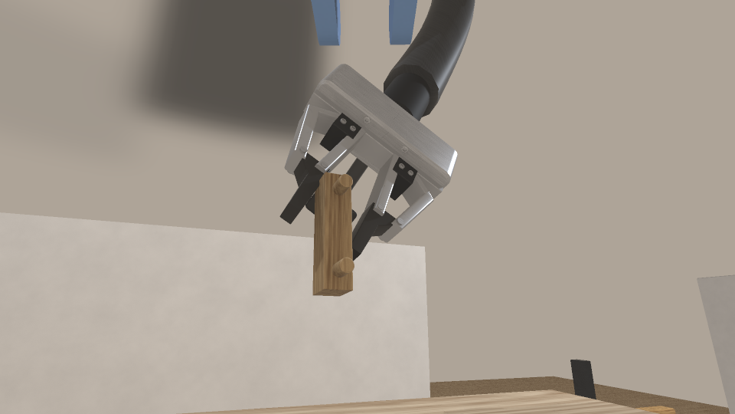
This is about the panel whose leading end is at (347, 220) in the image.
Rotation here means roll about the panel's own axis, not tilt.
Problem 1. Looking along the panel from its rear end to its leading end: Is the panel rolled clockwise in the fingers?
yes
